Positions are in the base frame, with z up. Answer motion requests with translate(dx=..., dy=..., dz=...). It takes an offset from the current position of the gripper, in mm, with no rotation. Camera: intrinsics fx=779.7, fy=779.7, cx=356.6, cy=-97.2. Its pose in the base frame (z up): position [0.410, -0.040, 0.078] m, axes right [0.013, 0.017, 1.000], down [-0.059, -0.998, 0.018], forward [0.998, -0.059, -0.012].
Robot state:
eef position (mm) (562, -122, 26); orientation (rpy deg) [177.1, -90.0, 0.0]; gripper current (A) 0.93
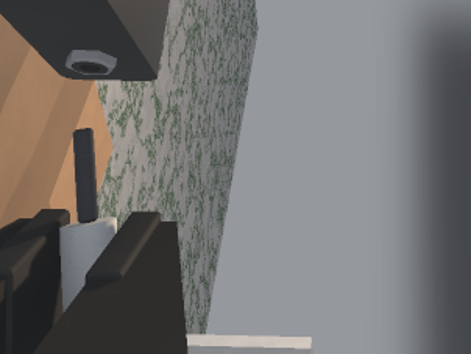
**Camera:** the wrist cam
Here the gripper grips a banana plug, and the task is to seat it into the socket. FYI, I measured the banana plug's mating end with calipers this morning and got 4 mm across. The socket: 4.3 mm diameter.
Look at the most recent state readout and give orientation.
[177.1, -90.0, 0.0]
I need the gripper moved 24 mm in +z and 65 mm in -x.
translate(dx=-65, dy=0, dz=24)
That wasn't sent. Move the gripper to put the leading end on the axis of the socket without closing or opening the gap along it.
translate(dx=-3, dy=2, dz=0)
